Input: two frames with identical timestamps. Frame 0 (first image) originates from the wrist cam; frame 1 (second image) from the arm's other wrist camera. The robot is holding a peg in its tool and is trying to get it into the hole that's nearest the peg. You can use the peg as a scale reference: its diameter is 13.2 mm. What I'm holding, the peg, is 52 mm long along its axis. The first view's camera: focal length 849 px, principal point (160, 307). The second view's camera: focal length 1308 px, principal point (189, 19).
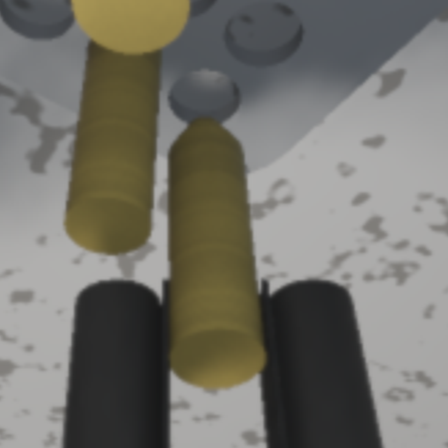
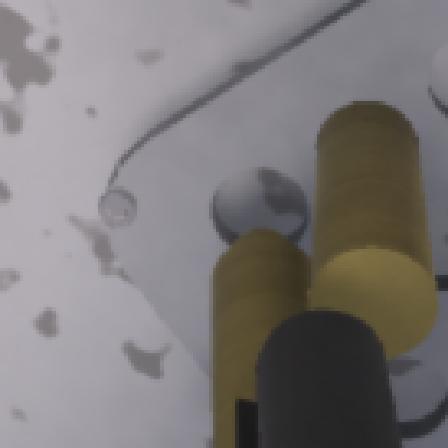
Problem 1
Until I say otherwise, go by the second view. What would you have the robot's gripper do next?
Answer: Swing the peg's back end 6.2° left and 3.9° to the near side, pivoting on its tip. Shift the peg 1 mm left. Then slide it straight in.
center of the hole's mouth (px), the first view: (204, 99)
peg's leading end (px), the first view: (204, 130)
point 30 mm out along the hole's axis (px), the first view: (202, 222)
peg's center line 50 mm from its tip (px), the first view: (216, 347)
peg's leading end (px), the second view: (261, 247)
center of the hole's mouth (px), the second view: (259, 212)
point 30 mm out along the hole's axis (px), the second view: (243, 331)
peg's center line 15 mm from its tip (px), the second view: (266, 316)
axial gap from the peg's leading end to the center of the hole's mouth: 9 mm
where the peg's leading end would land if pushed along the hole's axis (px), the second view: (265, 214)
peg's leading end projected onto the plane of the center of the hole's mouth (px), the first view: (204, 96)
